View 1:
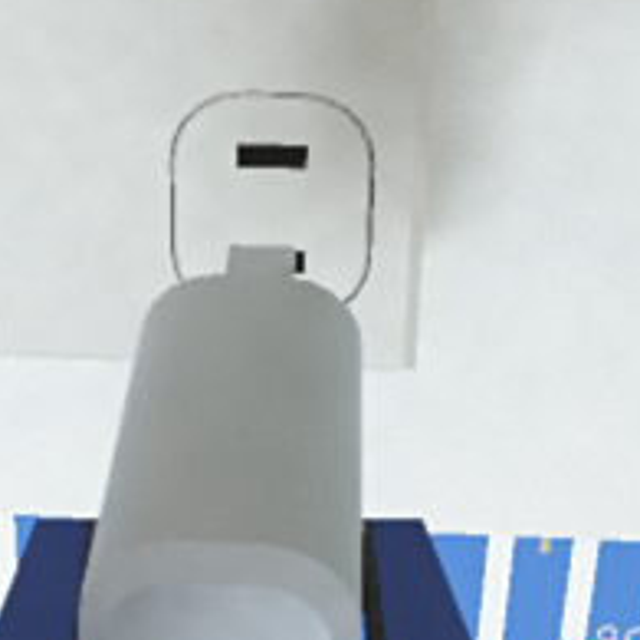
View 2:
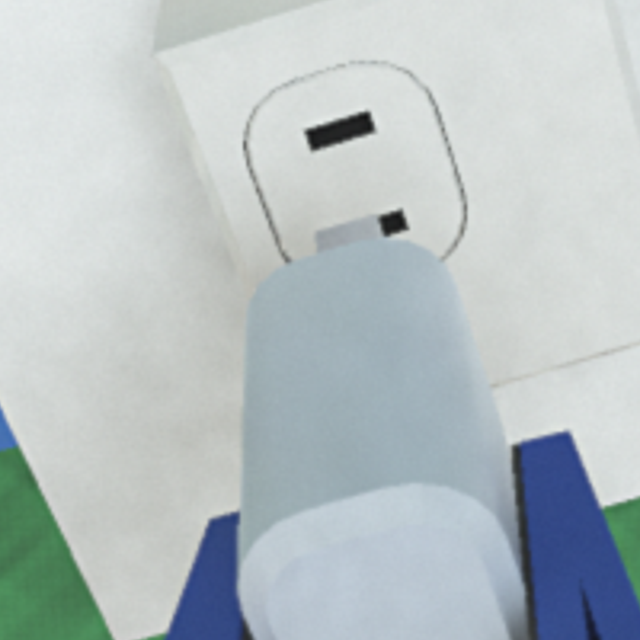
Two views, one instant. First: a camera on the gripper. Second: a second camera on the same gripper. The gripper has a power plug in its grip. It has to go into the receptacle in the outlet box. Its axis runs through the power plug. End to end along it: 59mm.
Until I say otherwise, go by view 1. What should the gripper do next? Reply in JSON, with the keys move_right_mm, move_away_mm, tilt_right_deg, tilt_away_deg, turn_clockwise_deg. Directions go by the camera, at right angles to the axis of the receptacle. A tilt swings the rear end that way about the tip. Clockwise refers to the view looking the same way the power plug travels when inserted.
{"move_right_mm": -0.2, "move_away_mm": 0.5, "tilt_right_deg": 0, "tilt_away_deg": 0, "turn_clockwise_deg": 0}
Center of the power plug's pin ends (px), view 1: (262, 308)
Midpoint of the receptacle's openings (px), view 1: (271, 209)
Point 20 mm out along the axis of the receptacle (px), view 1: (261, 298)
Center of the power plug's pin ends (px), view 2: (367, 280)
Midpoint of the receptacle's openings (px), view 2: (357, 180)
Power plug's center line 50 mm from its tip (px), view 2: (399, 593)
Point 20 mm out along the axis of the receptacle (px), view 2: (366, 263)
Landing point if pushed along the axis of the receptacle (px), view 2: (356, 184)
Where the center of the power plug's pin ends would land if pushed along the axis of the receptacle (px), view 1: (273, 206)
